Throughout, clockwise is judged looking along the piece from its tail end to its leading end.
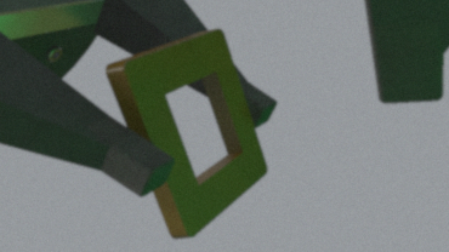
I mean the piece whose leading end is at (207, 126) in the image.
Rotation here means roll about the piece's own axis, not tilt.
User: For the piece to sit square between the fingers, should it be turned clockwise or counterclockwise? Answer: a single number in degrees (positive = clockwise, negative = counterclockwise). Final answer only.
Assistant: -2
